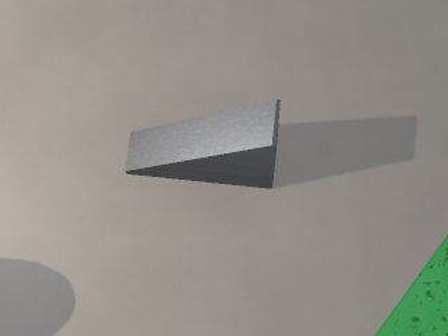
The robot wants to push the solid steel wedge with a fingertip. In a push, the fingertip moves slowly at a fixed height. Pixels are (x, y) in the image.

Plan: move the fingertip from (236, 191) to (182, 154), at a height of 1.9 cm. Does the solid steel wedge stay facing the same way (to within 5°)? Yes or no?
No
